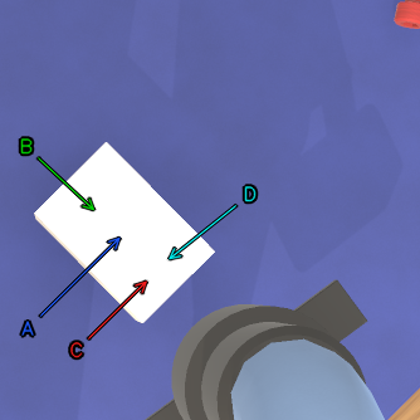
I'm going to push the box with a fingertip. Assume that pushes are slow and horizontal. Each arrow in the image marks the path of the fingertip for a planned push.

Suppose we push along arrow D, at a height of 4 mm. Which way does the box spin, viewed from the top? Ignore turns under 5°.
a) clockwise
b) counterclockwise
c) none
a
